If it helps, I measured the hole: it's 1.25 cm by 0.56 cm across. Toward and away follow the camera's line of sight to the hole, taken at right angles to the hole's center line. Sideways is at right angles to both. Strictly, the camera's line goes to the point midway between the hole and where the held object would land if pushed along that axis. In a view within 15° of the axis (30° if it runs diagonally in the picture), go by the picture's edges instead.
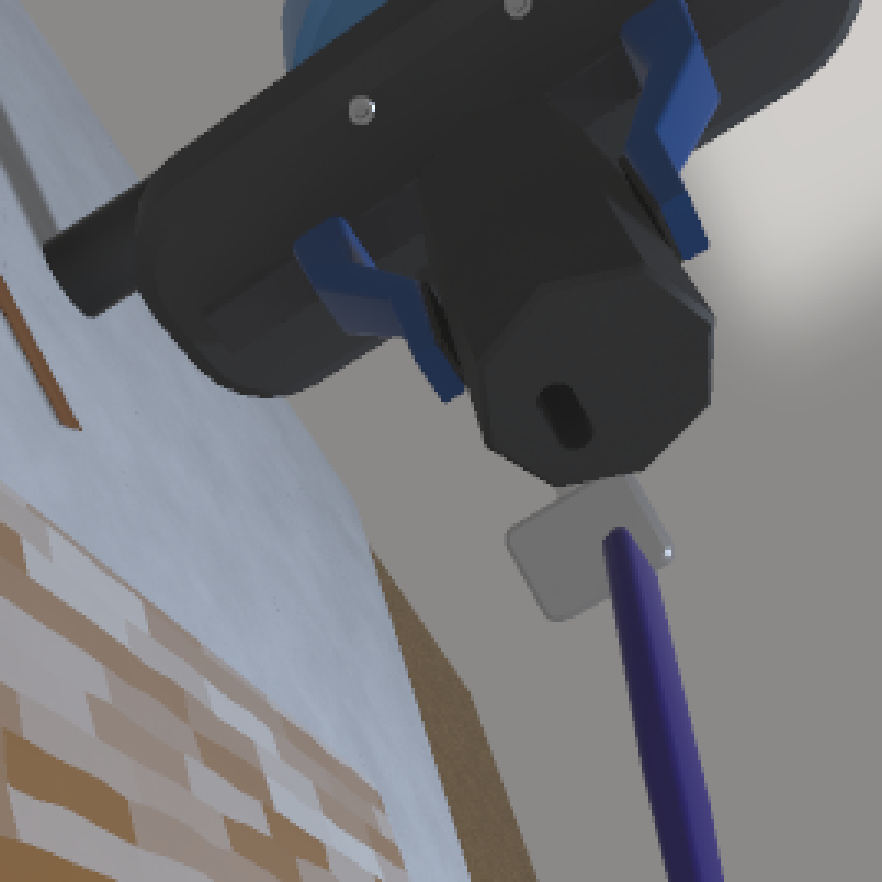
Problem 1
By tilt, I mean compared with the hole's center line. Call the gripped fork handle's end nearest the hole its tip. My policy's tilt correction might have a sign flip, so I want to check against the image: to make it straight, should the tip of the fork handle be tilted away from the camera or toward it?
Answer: The tip should be tilted toward the camera.
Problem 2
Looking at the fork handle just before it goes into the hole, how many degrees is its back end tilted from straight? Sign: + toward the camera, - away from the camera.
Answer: +5°
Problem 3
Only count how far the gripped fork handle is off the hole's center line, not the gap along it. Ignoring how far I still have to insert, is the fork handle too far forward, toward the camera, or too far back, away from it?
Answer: It's too far back.
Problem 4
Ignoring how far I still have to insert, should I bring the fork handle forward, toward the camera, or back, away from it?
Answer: I should bring it forward.
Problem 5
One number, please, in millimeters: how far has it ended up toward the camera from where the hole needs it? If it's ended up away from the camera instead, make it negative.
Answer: -4.9 mm
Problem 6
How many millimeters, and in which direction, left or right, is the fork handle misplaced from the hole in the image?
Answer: 1.0 mm, right
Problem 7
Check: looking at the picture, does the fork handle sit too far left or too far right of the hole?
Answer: Too far right
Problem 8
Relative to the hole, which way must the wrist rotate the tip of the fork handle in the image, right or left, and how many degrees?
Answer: Left, 7 degrees
